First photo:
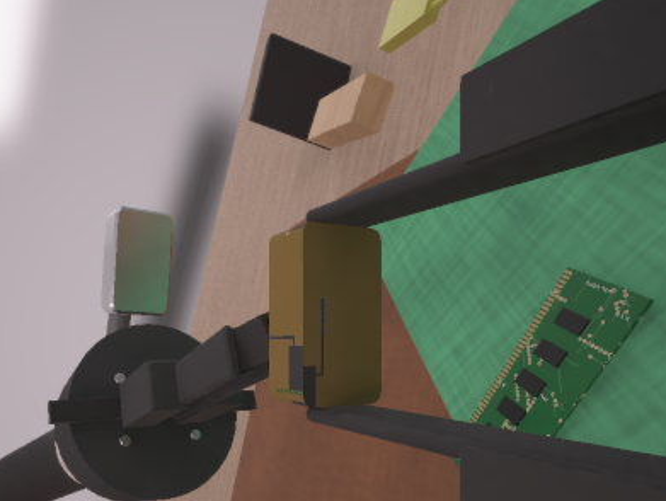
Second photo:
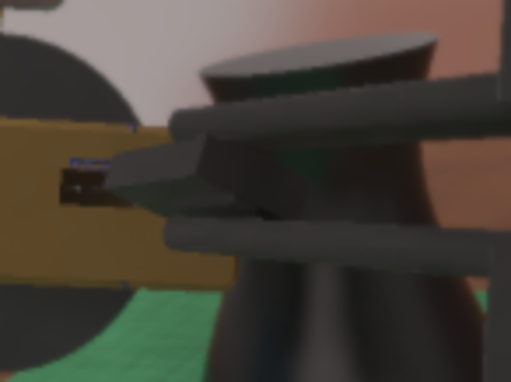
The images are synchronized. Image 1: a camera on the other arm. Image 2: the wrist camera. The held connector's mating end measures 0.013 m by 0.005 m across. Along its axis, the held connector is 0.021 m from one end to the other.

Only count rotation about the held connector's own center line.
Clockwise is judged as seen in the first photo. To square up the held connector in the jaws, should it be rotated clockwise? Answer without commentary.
Yes

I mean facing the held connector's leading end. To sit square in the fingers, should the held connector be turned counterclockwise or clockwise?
Clockwise

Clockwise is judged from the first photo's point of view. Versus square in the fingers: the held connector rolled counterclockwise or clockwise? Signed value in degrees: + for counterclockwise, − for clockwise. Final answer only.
20
